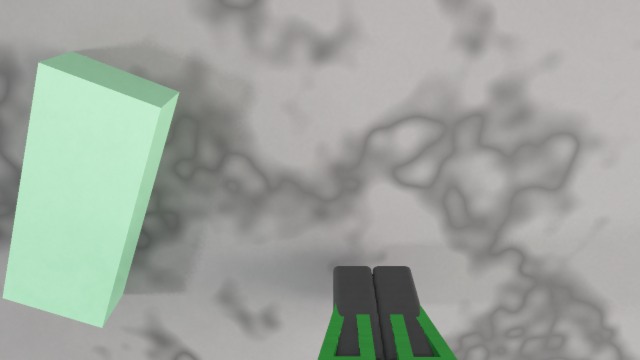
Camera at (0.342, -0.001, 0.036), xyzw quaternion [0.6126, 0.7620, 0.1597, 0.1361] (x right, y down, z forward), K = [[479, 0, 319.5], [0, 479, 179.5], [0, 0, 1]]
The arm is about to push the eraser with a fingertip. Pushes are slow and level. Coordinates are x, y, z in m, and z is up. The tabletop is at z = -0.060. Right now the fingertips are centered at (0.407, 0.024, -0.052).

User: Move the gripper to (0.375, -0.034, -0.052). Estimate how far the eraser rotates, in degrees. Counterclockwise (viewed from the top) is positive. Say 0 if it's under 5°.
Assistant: 31
